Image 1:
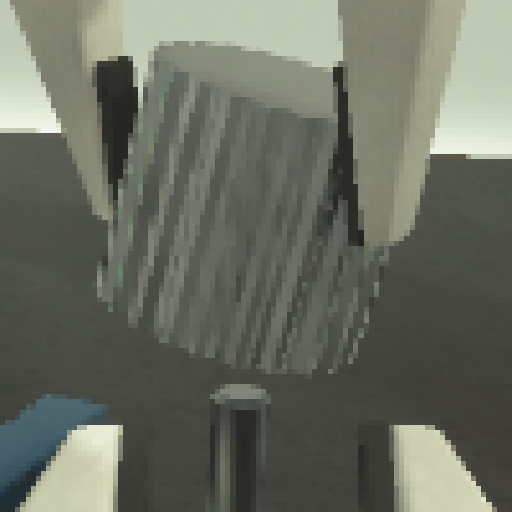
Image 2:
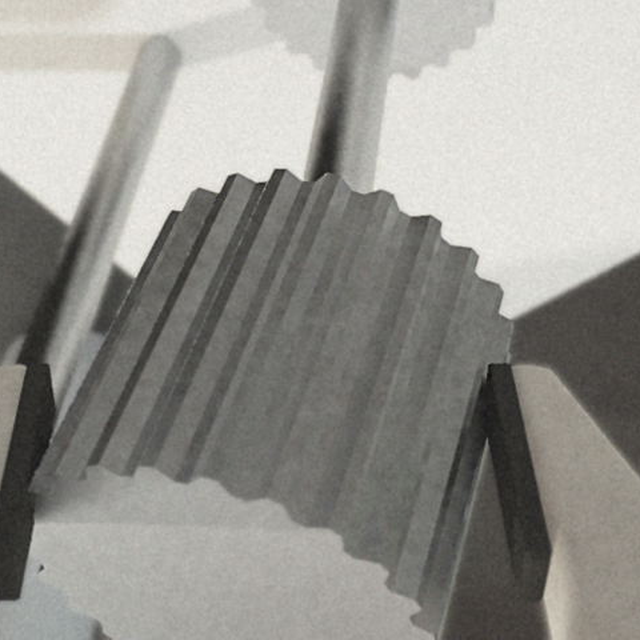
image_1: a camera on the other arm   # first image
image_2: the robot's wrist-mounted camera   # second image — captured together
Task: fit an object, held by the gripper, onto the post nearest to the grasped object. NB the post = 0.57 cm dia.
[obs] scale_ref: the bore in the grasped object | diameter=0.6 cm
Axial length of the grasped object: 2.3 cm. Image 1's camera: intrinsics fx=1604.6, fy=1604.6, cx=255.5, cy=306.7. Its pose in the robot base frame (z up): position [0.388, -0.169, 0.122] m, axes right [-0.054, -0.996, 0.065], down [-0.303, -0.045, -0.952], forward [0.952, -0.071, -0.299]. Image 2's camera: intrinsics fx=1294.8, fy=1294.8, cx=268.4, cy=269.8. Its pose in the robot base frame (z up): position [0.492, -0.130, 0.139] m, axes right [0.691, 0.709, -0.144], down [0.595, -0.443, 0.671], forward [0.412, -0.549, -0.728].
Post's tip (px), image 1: [242, 392]
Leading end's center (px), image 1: [228, 315]
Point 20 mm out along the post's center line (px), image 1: [255, 191]
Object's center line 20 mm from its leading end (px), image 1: [282, 115]
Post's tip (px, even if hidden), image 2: [326, 249]
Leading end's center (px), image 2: [328, 306]
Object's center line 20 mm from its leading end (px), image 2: [236, 553]
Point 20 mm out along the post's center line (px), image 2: [291, 457]
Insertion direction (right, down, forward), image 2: [0.14, -0.67, 0.73]
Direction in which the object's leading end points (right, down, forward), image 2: [0.30, -0.72, 0.63]
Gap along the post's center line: 8 mm
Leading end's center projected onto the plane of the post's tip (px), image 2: [340, 233]
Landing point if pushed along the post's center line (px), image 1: [223, 393]
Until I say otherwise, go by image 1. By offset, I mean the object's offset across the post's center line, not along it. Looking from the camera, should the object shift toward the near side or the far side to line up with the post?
Far side
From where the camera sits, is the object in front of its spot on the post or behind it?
in front
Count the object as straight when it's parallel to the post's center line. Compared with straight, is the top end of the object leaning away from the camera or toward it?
Toward
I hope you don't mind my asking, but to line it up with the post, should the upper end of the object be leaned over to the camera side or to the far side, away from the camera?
Far side
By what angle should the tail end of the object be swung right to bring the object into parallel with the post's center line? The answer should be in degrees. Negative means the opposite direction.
-11
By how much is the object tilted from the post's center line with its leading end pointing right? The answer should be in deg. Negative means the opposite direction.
-11
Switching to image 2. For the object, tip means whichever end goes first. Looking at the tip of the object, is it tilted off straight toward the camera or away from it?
Toward
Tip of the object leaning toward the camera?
Yes
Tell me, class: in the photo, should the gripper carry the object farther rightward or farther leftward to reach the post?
It should carry it farther leftward.
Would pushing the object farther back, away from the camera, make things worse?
No
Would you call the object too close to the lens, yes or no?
Yes
